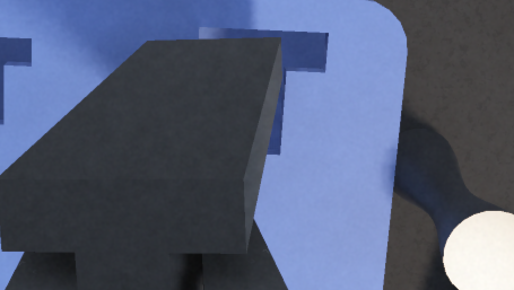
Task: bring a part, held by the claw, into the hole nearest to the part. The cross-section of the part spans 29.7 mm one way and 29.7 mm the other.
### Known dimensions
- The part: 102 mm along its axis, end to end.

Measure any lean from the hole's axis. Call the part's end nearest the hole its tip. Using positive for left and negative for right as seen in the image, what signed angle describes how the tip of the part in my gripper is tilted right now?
-8°
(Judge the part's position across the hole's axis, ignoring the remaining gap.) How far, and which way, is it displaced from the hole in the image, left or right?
11 mm left
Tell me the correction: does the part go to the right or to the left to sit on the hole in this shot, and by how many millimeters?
To the right, 11 millimeters
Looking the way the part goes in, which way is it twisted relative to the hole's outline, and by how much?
Counterclockwise, 6°
